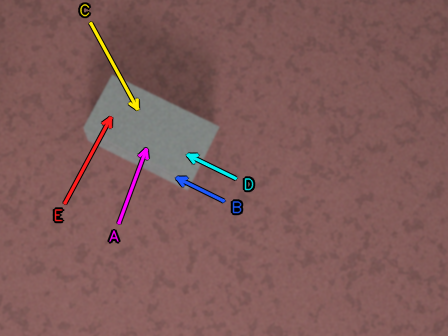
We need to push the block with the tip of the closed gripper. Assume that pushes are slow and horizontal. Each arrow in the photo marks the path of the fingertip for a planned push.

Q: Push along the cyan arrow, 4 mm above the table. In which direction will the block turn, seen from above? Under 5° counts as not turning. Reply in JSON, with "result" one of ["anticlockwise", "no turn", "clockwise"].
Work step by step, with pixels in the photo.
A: The push goes from (235, 178) to (188, 155).
In the photo, it goes mostly left.
The center of mass is at (151, 134). Projected to the push's height, it's at (150, 138).
The push's line passes through the center of mass.
Pushing left, through the center of mass, slides it with almost no turn.
Answer: {"result": "no turn"}
